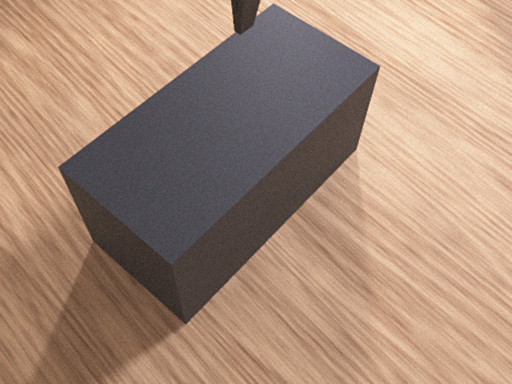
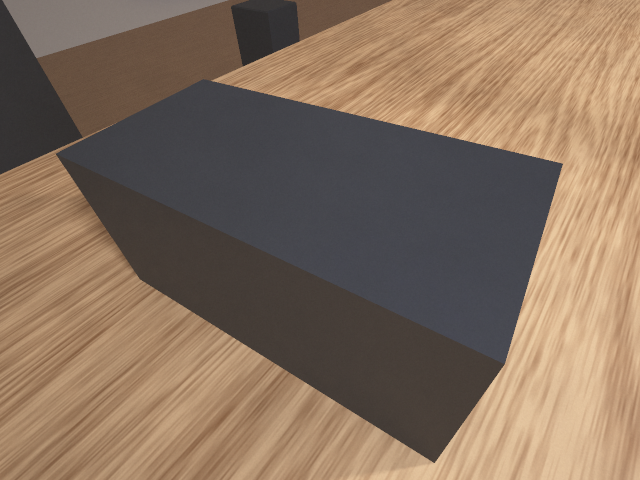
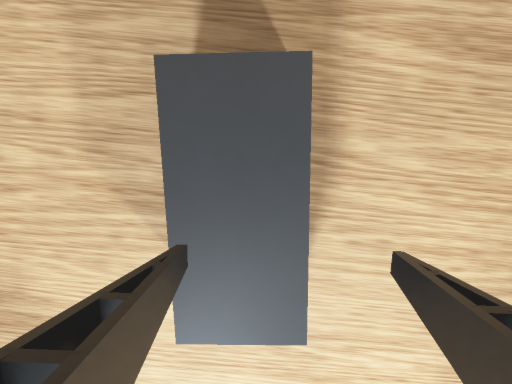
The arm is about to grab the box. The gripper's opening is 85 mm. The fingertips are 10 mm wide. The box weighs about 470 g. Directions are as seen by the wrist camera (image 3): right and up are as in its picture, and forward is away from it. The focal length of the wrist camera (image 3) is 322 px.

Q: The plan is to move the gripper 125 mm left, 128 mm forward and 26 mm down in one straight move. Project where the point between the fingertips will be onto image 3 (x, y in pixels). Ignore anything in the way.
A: [119, 257]

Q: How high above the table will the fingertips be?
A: 63 mm

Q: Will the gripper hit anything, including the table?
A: Yes.

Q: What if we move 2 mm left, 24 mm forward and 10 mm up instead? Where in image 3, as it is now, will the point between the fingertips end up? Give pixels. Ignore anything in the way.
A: [278, 229]

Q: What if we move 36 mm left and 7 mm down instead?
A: [201, 274]

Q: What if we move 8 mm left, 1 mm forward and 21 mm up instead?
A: [270, 208]

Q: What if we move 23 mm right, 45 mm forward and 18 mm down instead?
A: [320, 275]

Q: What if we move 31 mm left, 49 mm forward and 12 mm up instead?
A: [225, 219]

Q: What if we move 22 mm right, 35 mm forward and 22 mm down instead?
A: [324, 286]

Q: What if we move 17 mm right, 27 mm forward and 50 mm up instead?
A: [317, 147]

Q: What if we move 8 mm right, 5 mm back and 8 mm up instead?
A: [308, 240]
